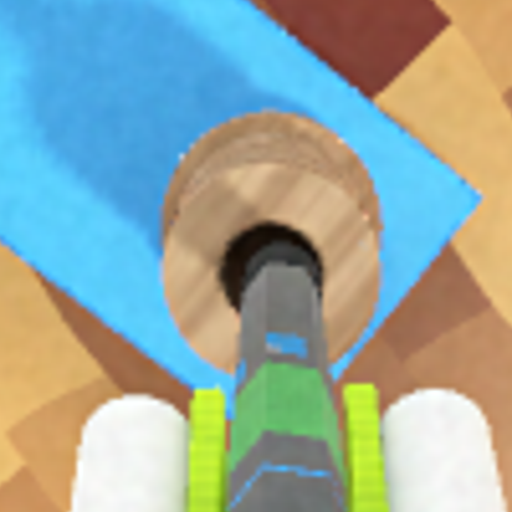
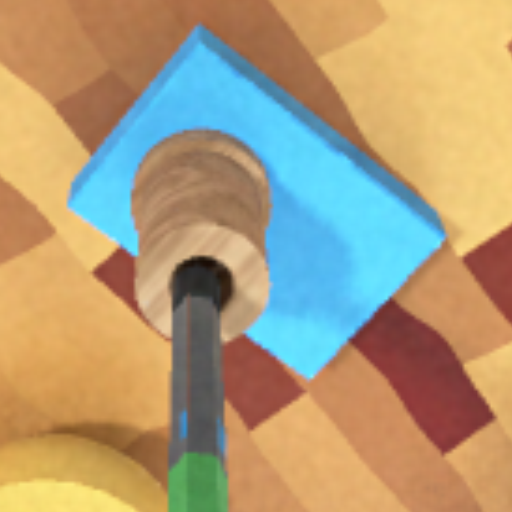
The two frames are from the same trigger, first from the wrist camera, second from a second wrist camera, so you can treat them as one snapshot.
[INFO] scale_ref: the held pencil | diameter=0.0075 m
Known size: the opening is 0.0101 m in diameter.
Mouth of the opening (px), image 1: (271,275)
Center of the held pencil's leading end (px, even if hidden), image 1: (281,279)
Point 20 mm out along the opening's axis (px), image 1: (271,310)
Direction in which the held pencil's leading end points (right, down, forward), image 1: [-0.03, -0.31, 0.95]
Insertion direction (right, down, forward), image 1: [-0.03, -0.31, 0.95]
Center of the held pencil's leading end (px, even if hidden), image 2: (196,284)
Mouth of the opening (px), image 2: (202,286)
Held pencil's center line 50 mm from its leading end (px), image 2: (197,444)
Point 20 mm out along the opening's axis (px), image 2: (203,342)
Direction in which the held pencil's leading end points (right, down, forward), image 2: [-0.01, -0.48, 0.88]
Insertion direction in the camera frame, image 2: [-0.01, -0.48, 0.88]
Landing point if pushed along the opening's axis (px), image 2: (196,284)
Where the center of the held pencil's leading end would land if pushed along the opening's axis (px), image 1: (281,279)

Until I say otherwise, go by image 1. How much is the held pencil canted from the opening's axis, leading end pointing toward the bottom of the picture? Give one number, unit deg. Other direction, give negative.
0
